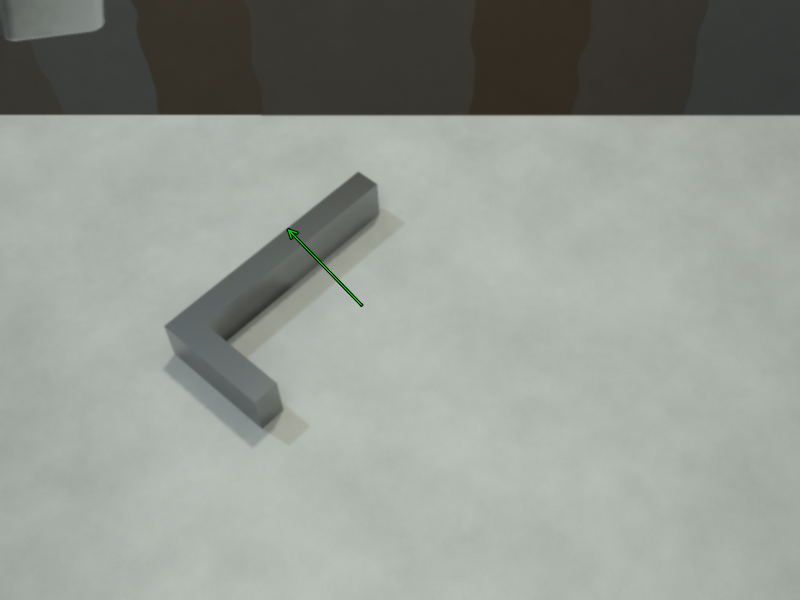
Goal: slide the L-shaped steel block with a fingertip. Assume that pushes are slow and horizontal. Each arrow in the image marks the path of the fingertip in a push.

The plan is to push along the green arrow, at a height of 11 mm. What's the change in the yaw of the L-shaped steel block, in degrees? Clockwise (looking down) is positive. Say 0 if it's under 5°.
-24
